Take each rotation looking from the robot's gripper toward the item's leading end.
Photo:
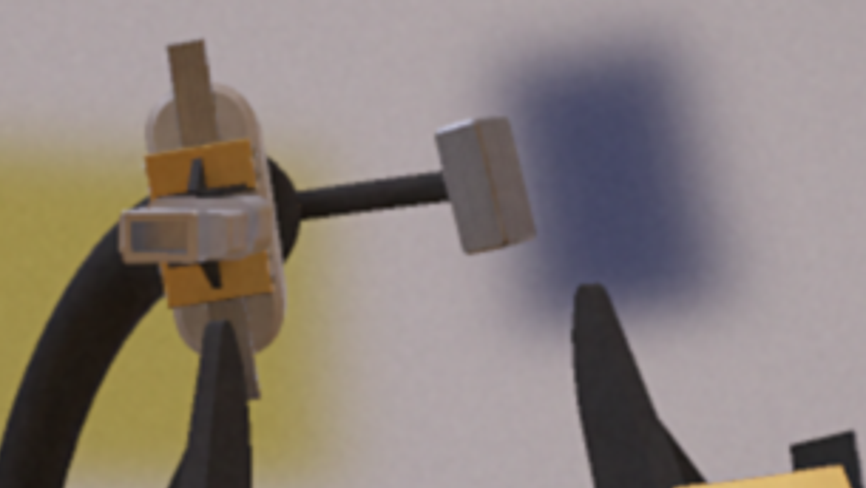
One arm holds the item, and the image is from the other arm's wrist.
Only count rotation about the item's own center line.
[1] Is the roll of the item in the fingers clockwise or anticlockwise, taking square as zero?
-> Anticlockwise
